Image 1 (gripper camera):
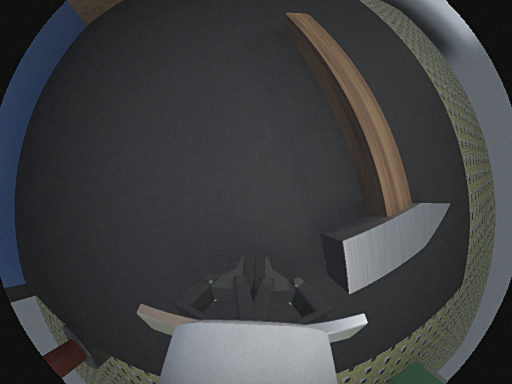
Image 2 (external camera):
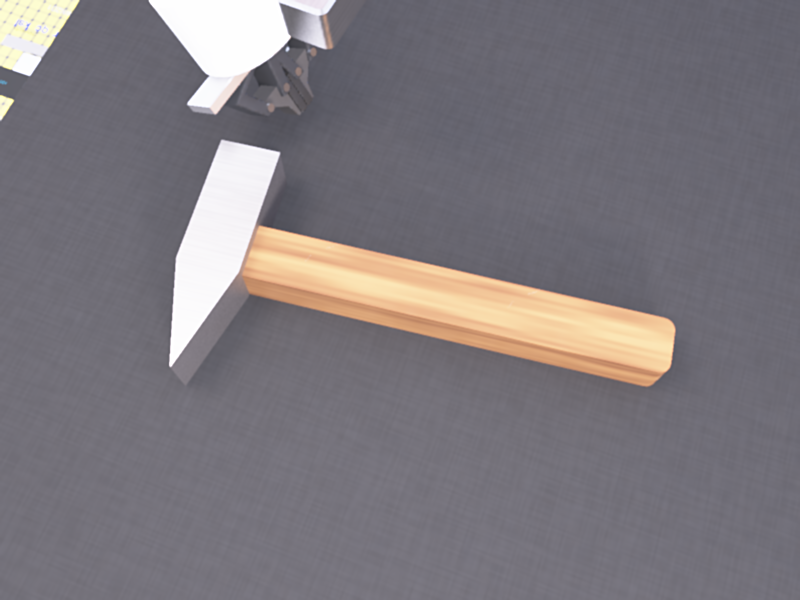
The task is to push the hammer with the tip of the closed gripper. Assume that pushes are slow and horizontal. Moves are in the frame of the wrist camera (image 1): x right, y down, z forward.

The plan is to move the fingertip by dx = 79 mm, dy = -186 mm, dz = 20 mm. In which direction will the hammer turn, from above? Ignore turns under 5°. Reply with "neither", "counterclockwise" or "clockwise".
clockwise

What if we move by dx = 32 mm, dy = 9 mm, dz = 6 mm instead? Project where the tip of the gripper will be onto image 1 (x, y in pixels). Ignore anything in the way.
(304, 270)

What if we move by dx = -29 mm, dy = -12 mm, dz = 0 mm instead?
(204, 243)

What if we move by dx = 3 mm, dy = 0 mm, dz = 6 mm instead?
(258, 260)

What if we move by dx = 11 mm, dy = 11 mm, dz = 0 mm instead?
(273, 279)

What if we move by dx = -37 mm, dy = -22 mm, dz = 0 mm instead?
(191, 226)
